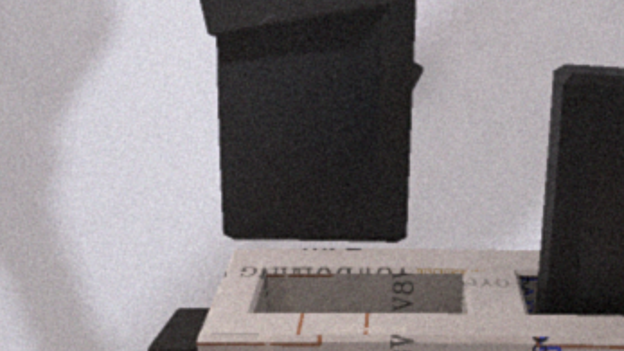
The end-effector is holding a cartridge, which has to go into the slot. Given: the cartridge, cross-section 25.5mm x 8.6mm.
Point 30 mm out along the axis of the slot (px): (359, 91)

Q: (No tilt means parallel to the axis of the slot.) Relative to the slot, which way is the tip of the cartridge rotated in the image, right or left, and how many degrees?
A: Left, 1.8 degrees

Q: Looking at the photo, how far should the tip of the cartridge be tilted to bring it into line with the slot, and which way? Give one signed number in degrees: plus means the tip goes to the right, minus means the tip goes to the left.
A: 1.8°

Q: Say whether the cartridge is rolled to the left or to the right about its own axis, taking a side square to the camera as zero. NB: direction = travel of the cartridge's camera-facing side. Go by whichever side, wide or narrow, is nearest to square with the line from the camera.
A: Left
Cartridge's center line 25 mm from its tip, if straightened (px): (311, 60)

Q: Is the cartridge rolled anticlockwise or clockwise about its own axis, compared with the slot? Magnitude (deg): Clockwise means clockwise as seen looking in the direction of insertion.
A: Anticlockwise, 0.6 deg
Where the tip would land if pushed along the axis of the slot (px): (319, 294)
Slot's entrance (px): (361, 289)

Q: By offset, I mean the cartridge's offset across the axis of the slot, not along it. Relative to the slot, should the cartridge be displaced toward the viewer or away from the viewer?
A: Away from the viewer

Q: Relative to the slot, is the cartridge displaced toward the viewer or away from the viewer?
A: Toward the viewer
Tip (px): (316, 233)

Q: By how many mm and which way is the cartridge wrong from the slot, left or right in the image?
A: 6.3 mm left

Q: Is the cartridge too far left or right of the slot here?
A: left

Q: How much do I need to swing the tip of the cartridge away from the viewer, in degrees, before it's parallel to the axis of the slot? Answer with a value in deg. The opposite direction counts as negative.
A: 2.7

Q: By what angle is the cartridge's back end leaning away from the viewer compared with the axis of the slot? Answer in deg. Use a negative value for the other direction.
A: 2.7
